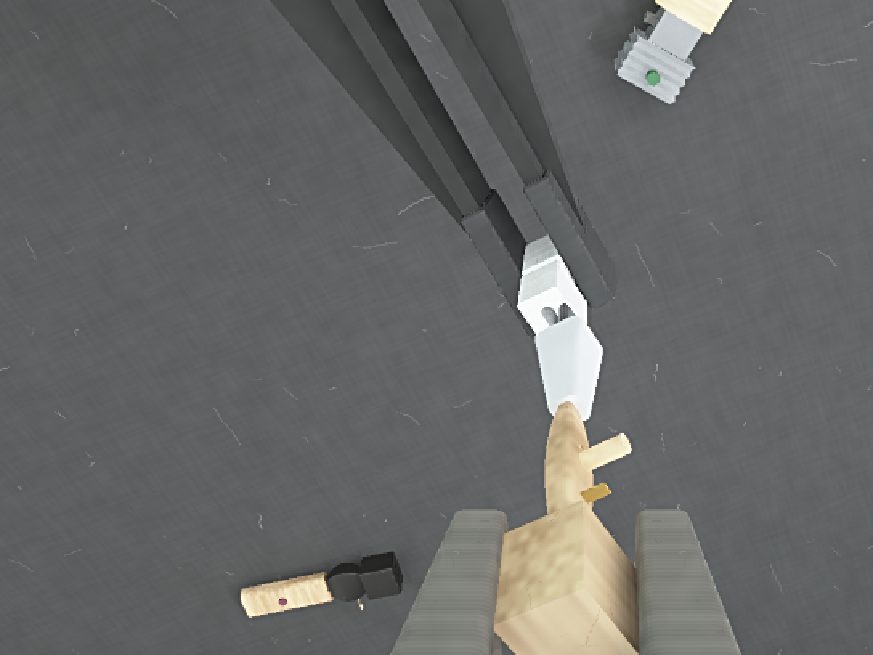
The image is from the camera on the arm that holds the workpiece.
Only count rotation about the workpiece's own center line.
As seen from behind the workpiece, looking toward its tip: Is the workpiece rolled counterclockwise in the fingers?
Yes
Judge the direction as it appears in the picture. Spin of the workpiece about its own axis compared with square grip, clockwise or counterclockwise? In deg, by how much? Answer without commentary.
Counterclockwise, 29°
